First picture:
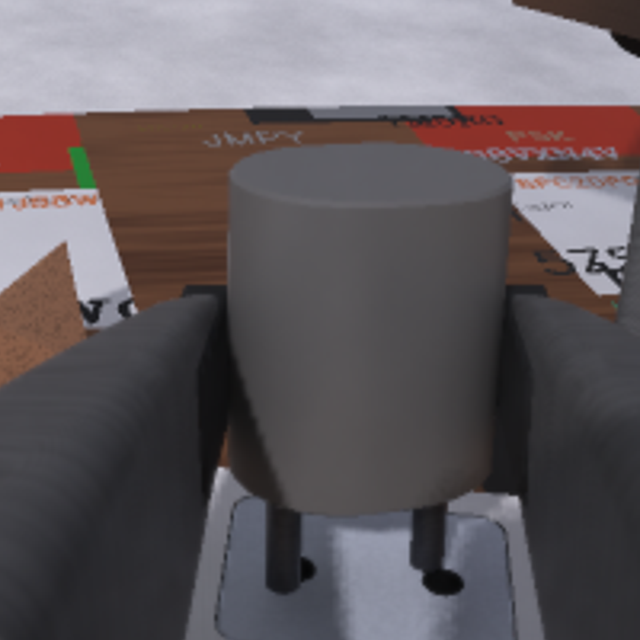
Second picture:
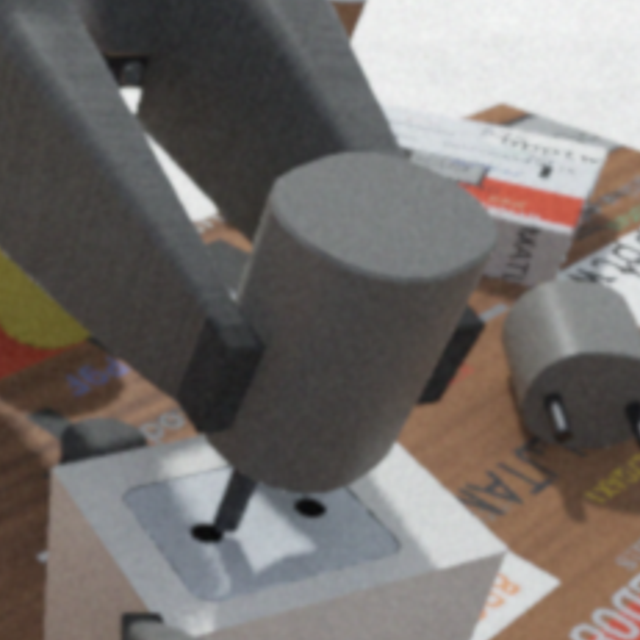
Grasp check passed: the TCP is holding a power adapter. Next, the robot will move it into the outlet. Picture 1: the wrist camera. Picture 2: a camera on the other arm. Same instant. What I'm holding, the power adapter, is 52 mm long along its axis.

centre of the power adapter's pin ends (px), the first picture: [355, 576]
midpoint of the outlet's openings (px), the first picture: [369, 575]
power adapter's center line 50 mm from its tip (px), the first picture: [371, 188]
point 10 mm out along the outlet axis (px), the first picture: [377, 514]
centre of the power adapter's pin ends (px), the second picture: [263, 502]
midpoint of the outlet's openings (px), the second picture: [259, 520]
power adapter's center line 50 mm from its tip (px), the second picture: [380, 225]
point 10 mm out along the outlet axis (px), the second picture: [269, 469]
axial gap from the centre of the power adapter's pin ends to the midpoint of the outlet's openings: 1.5 mm
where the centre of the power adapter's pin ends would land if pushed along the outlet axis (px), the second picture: [262, 510]
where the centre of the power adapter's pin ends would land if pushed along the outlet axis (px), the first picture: [354, 585]
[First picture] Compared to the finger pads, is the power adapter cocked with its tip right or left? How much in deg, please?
left, 2 degrees
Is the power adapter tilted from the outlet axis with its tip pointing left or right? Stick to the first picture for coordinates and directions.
right
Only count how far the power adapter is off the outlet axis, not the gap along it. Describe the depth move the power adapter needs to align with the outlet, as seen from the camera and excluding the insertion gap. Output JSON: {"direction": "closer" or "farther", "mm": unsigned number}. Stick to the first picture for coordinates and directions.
{"direction": "farther", "mm": 2.3}
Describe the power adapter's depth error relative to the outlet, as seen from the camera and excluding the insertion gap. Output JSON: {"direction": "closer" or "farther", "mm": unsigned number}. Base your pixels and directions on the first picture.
{"direction": "closer", "mm": 2.3}
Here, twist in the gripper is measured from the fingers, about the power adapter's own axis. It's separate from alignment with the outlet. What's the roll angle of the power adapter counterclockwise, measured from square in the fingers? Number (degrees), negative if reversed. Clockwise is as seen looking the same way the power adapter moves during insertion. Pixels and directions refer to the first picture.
+20
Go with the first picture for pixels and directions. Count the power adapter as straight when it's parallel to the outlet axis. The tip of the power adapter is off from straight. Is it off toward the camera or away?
toward
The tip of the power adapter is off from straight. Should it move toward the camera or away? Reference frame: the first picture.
away
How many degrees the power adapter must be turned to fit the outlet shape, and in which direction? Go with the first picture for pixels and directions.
20° clockwise
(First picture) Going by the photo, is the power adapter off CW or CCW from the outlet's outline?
It's off 20° CCW.
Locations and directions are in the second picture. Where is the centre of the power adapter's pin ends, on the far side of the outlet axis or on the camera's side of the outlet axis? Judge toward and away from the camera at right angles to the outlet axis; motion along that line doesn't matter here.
far side
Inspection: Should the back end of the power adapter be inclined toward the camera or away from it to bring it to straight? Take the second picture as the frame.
The back end should be inclined 5° away from the camera.
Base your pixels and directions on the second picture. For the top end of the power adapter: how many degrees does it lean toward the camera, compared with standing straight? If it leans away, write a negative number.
+5°
